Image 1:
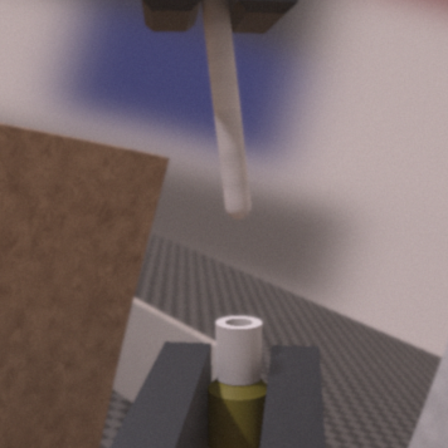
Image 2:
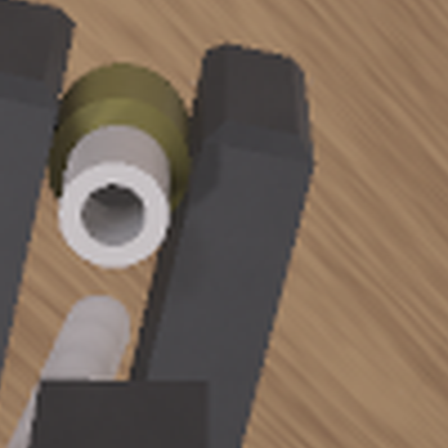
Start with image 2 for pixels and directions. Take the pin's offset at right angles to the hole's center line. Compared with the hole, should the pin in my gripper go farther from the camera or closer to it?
It should go closer to the camera.
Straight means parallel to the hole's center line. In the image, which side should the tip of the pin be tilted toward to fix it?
Left
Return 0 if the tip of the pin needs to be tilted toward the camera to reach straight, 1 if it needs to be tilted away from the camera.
1
